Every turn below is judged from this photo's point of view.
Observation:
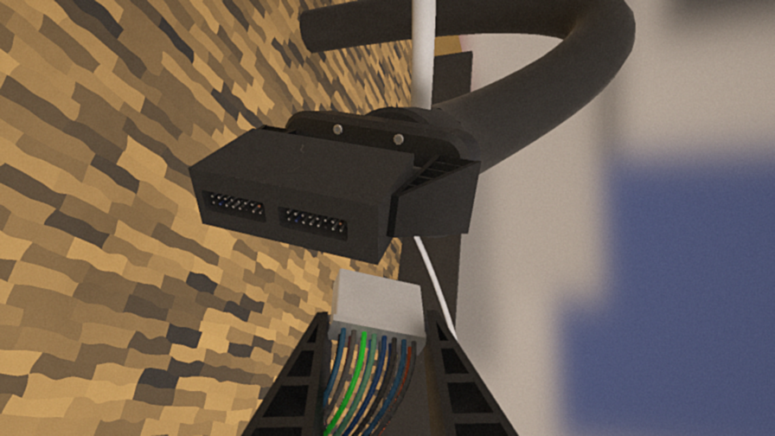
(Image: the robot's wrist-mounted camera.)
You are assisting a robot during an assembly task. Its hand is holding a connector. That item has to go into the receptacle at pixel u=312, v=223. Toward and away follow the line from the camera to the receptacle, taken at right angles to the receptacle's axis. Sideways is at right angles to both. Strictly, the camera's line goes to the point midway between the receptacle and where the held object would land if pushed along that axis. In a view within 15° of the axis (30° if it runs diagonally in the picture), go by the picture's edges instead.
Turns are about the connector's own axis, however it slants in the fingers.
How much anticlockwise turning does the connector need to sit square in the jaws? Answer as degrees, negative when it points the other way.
19
